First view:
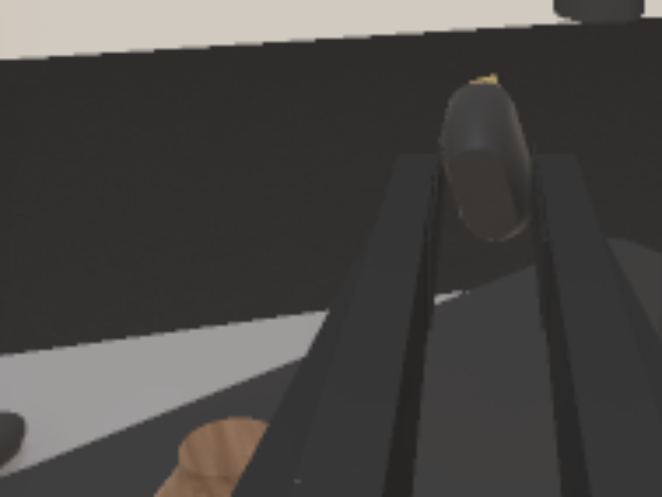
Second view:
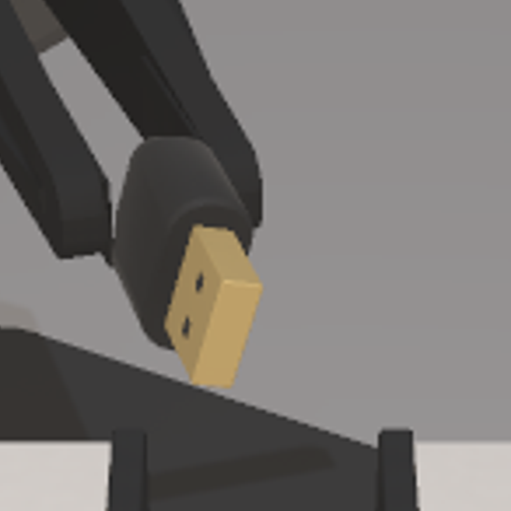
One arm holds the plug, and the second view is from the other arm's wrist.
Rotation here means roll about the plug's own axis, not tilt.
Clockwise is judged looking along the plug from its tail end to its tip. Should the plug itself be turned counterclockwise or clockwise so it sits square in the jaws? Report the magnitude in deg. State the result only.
17° clockwise
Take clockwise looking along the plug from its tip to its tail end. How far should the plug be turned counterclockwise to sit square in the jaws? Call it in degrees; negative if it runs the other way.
17
